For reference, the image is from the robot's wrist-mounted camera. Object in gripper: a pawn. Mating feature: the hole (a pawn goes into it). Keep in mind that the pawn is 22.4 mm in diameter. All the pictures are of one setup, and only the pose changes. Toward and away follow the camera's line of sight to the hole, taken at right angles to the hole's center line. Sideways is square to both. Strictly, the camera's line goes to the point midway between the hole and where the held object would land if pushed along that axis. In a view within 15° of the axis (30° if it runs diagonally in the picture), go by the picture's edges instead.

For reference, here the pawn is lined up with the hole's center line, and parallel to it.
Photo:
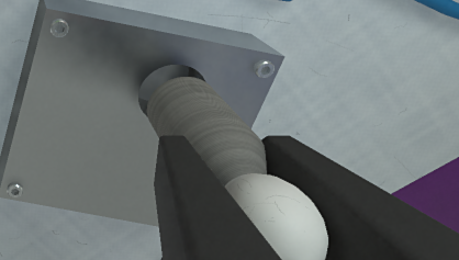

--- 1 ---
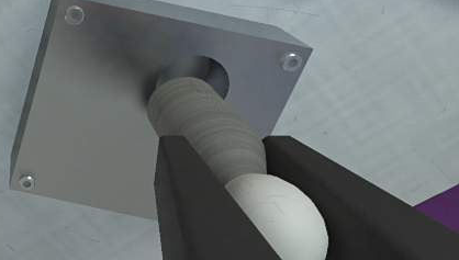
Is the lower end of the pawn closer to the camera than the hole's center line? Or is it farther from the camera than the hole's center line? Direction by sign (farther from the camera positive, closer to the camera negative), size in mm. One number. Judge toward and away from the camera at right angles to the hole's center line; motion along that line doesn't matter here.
2
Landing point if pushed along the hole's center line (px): [177, 101]

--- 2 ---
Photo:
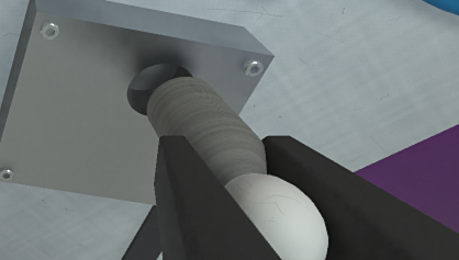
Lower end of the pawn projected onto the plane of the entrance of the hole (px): [170, 88]

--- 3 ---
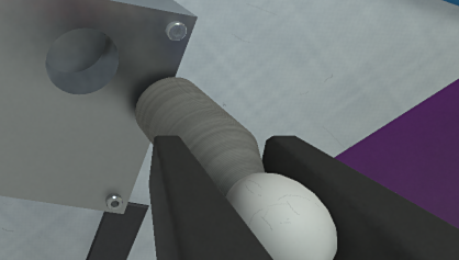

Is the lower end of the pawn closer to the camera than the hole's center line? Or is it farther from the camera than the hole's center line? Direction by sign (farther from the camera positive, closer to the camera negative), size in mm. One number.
29
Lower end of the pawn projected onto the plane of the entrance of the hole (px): [165, 104]

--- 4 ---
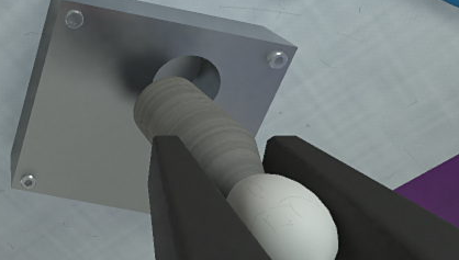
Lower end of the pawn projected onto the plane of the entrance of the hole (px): [155, 91]

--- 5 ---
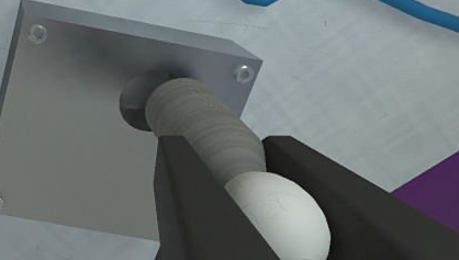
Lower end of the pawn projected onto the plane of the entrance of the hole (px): [172, 100]

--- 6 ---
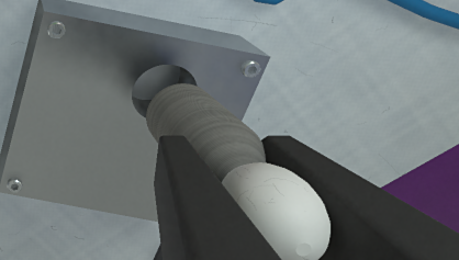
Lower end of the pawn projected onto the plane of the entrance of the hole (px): [164, 93]

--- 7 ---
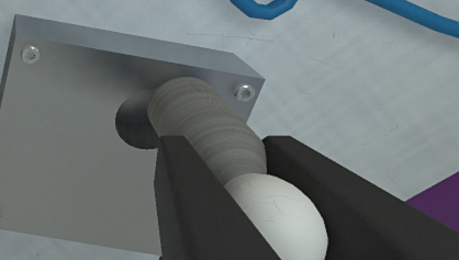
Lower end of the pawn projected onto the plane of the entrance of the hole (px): [181, 106]
